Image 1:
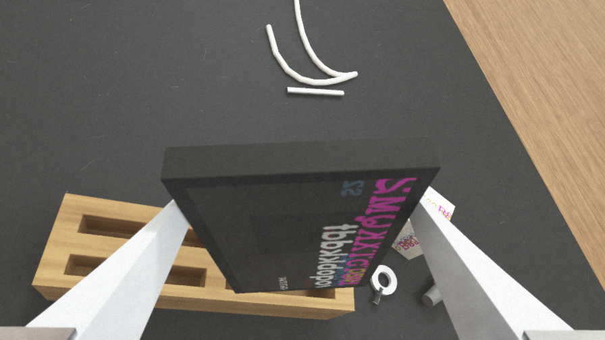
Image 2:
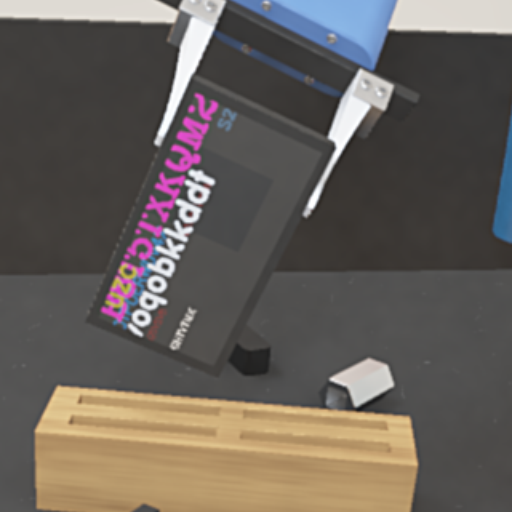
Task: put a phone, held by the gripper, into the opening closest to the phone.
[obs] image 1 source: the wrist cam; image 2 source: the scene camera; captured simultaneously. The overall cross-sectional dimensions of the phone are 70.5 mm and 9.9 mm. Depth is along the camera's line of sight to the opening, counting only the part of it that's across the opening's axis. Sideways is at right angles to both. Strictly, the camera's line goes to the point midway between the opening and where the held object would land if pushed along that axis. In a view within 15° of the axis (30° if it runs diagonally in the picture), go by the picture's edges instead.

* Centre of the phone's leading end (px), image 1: (300, 281)
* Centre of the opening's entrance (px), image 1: (283, 285)
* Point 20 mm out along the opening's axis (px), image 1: (294, 278)
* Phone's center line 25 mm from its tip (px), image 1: (300, 268)
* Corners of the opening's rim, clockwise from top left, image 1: (227, 270), (334, 282), (335, 299), (225, 289)
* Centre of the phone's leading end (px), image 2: (153, 346)
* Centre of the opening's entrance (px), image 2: (149, 404)
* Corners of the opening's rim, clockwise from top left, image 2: (81, 394), (221, 406), (219, 415), (77, 403)
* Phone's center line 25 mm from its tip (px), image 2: (173, 303)
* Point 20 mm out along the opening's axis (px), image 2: (150, 368)
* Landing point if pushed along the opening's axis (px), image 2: (151, 401)
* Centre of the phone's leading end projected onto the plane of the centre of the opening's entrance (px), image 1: (282, 291)
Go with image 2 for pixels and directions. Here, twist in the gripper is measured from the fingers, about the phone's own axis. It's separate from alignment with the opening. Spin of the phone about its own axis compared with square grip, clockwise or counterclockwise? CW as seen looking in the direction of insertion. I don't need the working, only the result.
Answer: Counterclockwise
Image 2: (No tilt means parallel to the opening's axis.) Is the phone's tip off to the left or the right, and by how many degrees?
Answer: The left, 21°
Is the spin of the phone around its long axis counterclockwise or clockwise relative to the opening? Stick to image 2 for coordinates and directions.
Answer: Counterclockwise
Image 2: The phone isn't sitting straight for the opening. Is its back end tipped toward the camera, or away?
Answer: Toward
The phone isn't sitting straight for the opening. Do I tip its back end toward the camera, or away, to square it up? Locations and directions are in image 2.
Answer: Away
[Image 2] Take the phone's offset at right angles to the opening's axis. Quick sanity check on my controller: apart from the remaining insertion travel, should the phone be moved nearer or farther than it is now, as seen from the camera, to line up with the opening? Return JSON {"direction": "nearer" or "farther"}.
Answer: {"direction": "nearer"}
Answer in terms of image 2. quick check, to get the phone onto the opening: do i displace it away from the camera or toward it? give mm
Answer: toward the camera, 4 mm
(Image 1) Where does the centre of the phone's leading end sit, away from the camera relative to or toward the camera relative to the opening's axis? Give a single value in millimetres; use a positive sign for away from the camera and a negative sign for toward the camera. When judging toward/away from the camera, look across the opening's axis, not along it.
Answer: -3
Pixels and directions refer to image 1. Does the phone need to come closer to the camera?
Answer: No.
